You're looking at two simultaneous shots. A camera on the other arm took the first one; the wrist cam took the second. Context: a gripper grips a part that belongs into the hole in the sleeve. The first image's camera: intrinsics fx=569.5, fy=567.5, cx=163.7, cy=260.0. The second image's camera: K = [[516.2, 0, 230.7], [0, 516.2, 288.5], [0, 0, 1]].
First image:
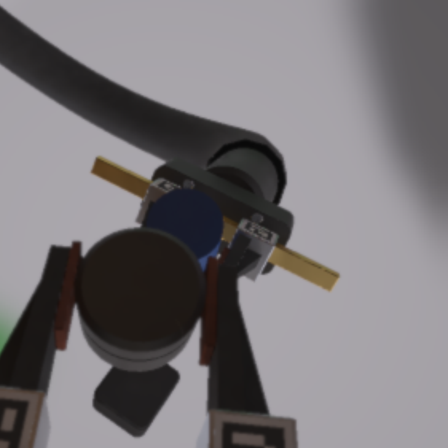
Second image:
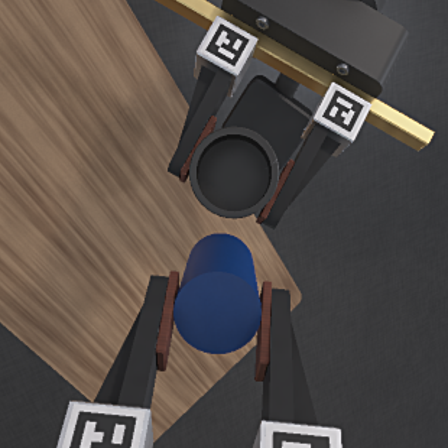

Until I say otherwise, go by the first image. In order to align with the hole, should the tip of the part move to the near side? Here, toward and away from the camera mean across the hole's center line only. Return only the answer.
Yes
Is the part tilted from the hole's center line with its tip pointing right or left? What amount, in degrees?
Left, 4°
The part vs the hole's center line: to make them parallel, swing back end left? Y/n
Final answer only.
Yes
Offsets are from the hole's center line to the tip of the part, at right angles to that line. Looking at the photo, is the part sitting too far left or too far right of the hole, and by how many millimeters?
Too far right, 8.0 mm
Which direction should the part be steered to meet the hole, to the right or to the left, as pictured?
It should be steered to the left.
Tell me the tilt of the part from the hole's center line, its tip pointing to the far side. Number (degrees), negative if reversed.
-9
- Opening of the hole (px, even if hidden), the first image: (137, 314)
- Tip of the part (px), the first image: (185, 224)
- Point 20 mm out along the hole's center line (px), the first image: (135, 333)
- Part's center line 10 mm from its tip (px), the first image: (184, 234)
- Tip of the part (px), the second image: (220, 265)
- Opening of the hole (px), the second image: (234, 173)
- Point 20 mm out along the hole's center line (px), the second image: (234, 167)
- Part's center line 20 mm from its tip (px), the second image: (219, 282)
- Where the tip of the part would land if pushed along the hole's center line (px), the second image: (220, 264)
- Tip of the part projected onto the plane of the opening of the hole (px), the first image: (186, 220)
